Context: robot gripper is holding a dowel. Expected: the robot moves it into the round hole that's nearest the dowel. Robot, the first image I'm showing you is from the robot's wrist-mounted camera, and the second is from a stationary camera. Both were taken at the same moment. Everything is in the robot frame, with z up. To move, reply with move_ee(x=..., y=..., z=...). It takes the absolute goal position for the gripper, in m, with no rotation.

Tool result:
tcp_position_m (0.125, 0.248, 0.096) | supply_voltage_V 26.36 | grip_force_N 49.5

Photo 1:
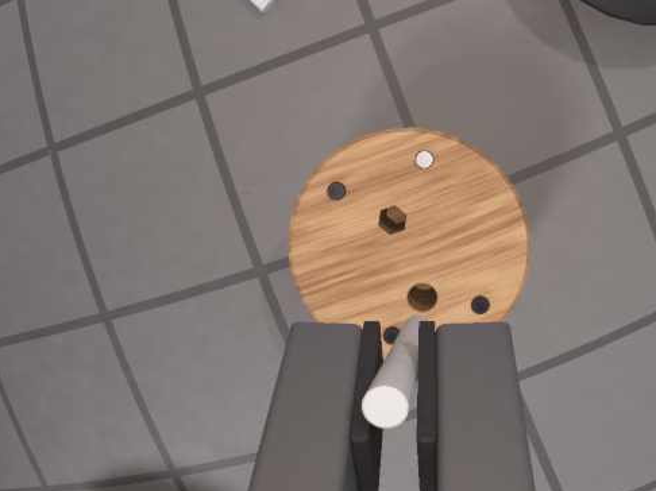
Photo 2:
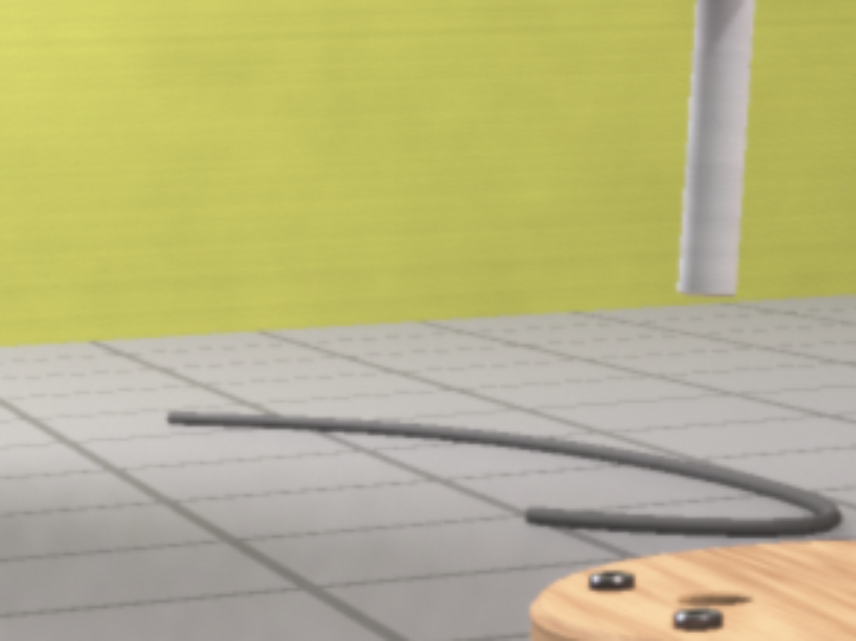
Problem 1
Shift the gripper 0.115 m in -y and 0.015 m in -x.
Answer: move_ee(x=0.110, y=0.133, z=0.096)
